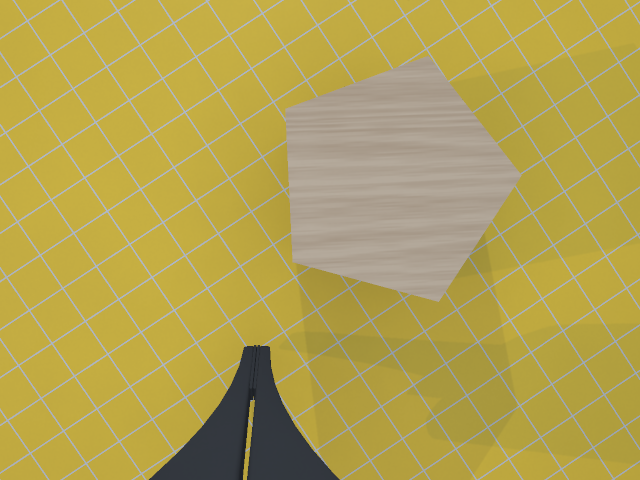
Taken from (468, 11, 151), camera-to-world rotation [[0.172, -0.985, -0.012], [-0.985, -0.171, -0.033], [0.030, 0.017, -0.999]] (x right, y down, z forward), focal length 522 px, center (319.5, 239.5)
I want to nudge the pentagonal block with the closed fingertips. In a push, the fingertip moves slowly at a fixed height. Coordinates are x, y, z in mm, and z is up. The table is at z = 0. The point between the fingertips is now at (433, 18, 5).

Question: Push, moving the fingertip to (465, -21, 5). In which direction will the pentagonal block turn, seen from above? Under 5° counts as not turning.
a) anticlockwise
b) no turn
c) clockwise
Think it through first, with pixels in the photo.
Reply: The push goes from (257, 350) to (412, 261).
In the photo, it goes mostly right.
The center of mass is at (383, 187). Projected to the push's height, it's at (377, 190).
The push's line passes below the center of mass.
Pushing right, below the center of mass, turns it counterclockwise.
Answer: a
